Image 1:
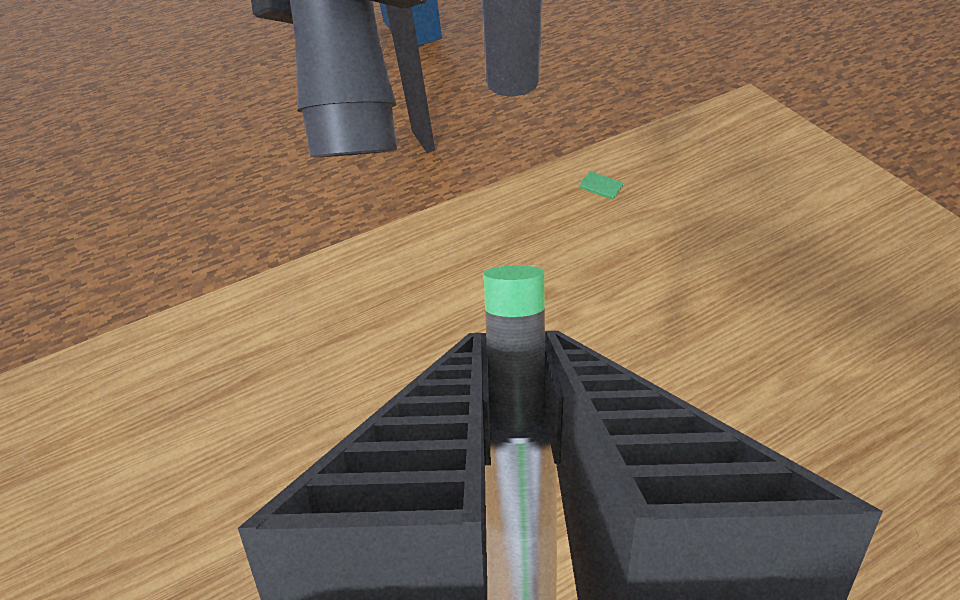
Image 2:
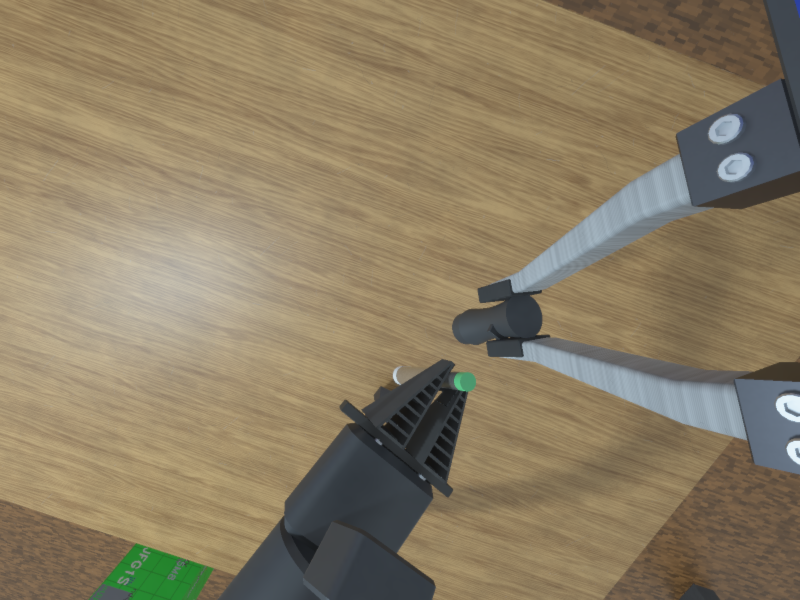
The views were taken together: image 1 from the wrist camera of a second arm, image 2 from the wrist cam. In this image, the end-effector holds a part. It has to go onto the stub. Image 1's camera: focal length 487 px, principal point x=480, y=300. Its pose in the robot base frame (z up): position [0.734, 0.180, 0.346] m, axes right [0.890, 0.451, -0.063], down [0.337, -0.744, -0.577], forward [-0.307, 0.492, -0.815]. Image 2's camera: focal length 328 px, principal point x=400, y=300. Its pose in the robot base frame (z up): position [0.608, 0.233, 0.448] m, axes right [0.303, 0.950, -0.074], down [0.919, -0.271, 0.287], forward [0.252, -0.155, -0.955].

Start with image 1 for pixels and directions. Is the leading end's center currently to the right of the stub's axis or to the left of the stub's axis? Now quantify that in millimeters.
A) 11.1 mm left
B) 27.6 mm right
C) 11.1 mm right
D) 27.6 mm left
D

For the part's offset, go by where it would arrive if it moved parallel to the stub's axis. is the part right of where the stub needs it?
no

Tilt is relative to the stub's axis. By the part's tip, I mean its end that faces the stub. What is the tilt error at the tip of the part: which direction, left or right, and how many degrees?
Right, 2°

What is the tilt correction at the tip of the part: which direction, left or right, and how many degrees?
Left, 2°

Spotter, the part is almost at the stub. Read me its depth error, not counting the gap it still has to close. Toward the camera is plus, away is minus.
-15.7 mm

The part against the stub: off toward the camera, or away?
away
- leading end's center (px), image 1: x=354, y=154
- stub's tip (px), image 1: x=513, y=272
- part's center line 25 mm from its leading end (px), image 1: x=332, y=6
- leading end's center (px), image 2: x=465, y=328
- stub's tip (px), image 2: x=468, y=381
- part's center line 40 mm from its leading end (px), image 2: x=518, y=316
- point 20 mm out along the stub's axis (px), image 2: x=490, y=384
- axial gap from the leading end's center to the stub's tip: 21.3 mm
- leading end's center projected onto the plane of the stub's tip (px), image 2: x=444, y=332
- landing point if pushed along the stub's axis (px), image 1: x=367, y=263
